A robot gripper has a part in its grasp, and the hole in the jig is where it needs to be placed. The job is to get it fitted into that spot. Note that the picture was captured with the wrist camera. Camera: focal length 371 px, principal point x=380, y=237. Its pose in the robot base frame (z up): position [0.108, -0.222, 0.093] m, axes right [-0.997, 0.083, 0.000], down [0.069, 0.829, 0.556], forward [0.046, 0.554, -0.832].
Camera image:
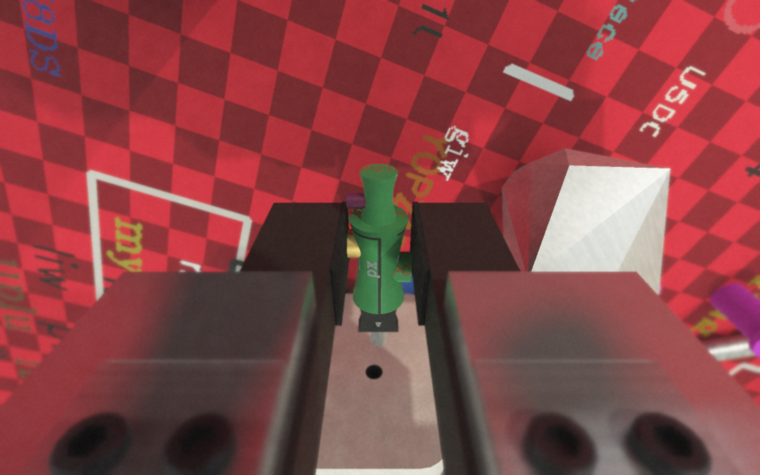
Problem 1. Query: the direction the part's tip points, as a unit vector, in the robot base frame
[0.09, 1.00, 0.00]
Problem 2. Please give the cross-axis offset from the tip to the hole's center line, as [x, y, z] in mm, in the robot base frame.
[1.1, -0.1, 0.1]
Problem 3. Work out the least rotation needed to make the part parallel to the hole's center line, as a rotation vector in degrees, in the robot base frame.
[0, 0, 0]
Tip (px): x=378, y=344
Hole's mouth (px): x=374, y=371
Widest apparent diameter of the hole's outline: 16 px
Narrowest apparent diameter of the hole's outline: 14 px
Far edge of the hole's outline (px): x=374, y=365
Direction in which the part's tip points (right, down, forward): [0.00, 0.83, 0.56]
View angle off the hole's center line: 36°
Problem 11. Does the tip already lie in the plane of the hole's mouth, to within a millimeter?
No
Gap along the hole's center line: 10.5 mm
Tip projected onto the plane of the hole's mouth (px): x=378, y=371
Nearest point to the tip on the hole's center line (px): x=373, y=344
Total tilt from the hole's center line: 0°
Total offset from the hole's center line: 1.1 mm
